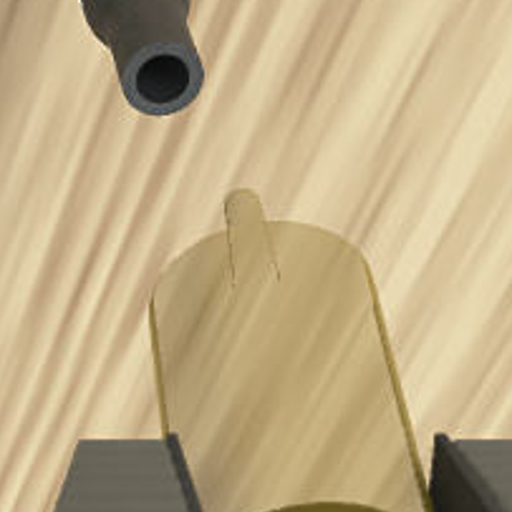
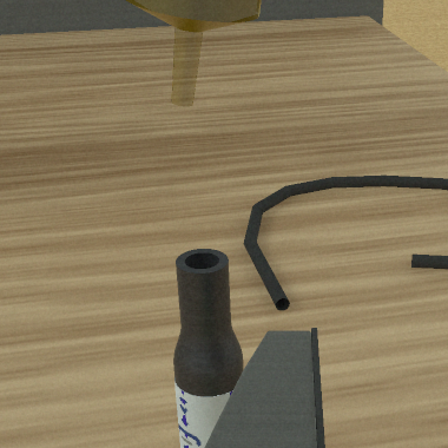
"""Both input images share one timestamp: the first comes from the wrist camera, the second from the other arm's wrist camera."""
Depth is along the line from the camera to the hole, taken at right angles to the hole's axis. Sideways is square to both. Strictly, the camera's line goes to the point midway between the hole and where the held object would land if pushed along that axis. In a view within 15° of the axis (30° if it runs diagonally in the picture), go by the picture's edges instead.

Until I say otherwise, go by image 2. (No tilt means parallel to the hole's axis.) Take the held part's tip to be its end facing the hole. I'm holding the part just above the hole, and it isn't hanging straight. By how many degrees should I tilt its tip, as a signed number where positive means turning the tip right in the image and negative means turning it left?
9°

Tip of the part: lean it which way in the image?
Right

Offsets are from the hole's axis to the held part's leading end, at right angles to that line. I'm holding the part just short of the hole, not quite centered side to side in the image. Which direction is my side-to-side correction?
Rightward.

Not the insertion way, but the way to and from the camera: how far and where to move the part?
3 mm closer to the camera

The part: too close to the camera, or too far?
Too far

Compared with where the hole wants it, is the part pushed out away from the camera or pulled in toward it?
Pushed out
